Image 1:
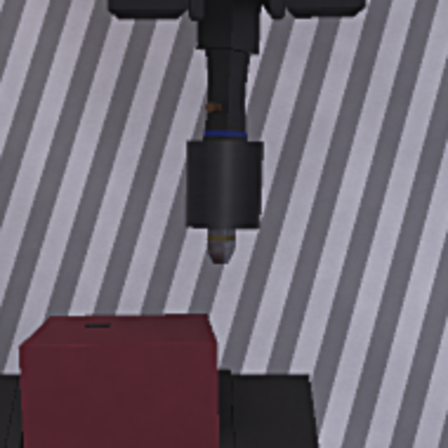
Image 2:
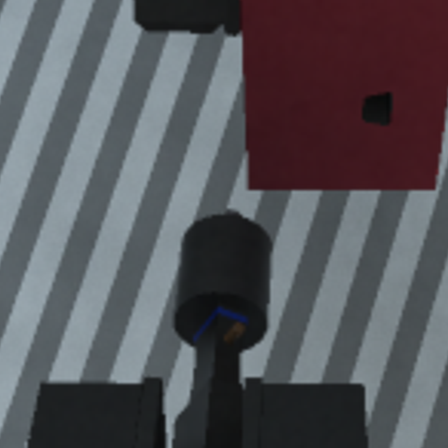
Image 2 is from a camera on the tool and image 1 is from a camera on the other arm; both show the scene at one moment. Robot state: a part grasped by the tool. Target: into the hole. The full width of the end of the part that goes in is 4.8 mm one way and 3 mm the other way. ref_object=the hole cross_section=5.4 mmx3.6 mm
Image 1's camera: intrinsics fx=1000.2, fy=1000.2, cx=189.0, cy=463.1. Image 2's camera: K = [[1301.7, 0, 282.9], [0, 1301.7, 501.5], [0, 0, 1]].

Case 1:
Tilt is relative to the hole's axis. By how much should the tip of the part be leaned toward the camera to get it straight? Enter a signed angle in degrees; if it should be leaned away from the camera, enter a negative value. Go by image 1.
2.5°
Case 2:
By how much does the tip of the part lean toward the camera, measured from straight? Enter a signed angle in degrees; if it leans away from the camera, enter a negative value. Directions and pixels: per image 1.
-2.5°
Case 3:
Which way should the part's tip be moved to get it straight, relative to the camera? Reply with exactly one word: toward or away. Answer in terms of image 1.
toward
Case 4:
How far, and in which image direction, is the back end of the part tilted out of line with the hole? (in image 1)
2.0° to the right
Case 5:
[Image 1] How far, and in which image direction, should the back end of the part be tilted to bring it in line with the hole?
2.0° to the left
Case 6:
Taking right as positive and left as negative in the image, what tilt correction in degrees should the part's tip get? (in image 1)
2.0°
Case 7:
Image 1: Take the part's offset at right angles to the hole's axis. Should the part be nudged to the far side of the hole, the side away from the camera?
No
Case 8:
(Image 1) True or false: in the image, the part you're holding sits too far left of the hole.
False
